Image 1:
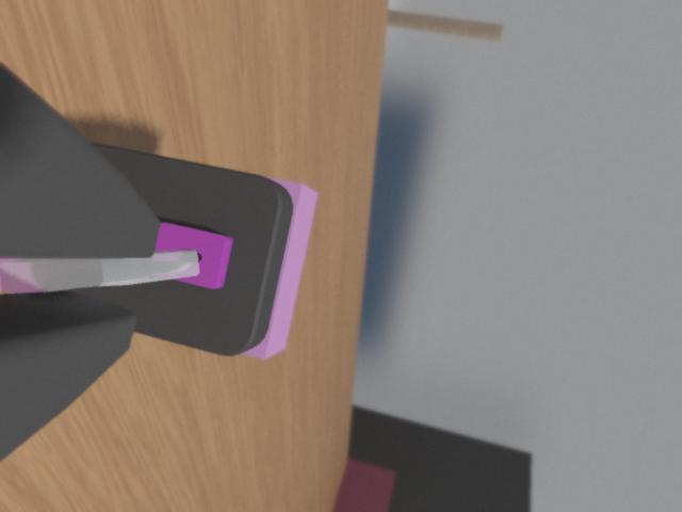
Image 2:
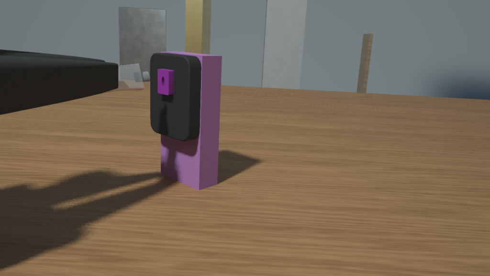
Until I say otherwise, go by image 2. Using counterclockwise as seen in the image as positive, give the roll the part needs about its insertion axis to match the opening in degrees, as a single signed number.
-20
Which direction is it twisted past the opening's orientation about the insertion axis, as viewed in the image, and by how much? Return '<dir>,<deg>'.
counterclockwise,20
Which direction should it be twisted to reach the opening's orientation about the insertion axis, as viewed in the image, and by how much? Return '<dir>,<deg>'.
clockwise,20
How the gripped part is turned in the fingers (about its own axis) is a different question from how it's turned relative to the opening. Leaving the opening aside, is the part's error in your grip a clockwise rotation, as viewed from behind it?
No
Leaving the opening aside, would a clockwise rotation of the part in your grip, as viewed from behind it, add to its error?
No
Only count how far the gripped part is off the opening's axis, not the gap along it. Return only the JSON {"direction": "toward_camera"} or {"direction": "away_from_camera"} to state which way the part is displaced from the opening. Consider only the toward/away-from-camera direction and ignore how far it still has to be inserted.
{"direction": "toward_camera"}
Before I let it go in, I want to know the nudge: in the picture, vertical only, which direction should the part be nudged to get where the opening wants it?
Down
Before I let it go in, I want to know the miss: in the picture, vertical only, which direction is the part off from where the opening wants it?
Up
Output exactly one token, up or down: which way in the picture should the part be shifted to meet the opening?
down
